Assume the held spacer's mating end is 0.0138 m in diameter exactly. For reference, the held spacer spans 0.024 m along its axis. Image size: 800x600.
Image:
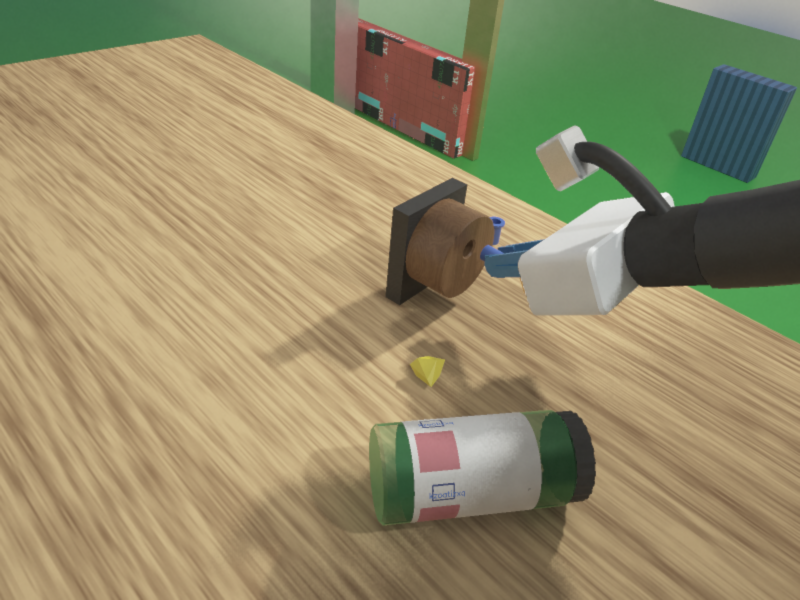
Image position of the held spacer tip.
(485, 252)
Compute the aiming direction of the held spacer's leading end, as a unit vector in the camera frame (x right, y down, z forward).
[-0.69, -0.46, 0.55]
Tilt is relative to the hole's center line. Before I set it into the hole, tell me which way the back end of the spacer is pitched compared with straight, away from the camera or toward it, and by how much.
Toward the camera by 6°
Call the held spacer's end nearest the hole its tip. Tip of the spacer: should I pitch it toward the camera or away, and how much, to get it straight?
Toward, 6°
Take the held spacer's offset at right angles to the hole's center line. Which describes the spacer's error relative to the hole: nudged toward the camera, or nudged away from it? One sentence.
It's nudged away from the camera.
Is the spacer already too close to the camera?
No
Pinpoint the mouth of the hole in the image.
(469, 249)
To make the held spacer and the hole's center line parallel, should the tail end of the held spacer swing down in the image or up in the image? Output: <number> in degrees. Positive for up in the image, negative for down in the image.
2
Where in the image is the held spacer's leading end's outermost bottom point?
(481, 259)
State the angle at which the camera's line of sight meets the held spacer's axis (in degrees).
60
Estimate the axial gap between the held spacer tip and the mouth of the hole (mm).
10.9
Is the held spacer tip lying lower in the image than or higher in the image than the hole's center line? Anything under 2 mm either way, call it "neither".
Higher
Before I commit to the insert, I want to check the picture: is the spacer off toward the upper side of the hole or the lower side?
It's off toward the upper side in the picture.
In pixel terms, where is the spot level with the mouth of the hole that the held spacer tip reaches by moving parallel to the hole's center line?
(474, 247)
